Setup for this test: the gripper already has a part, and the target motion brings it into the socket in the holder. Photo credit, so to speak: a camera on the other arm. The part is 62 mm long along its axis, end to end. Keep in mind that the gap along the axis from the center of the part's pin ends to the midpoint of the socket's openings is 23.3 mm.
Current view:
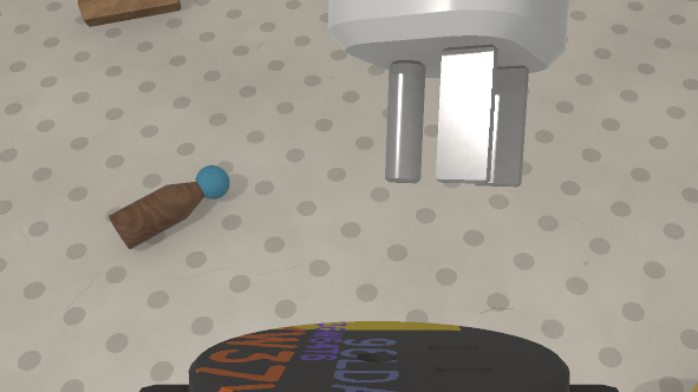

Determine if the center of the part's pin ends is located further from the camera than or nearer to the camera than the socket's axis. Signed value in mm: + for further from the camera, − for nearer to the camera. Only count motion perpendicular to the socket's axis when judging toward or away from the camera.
-1
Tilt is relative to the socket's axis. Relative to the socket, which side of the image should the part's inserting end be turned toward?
Right
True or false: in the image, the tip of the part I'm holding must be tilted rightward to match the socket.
True
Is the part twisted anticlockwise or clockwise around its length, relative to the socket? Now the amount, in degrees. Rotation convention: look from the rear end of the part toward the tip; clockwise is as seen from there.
clockwise, 28°
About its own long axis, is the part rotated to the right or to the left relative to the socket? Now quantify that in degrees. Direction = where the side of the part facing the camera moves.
left, 28°
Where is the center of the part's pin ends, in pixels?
(443, 183)
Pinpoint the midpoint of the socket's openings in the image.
(419, 357)
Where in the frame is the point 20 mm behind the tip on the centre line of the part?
(451, 22)
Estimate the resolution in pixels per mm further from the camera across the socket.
1.7
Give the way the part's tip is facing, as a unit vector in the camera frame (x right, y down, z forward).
[-0.04, 0.99, 0.15]
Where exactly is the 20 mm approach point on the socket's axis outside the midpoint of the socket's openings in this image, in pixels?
(421, 209)
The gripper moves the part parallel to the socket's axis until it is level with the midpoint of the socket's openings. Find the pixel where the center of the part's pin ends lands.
(440, 358)
